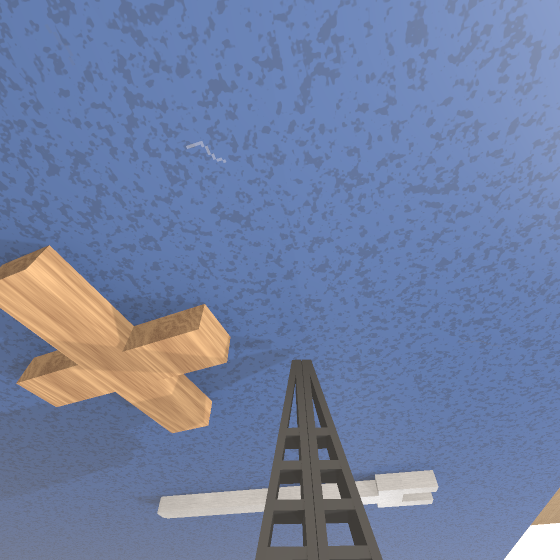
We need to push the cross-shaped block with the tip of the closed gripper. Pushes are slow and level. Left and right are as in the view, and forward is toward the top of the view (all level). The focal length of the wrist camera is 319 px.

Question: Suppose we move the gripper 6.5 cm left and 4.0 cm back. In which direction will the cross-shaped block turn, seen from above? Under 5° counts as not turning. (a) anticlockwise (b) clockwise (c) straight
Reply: b
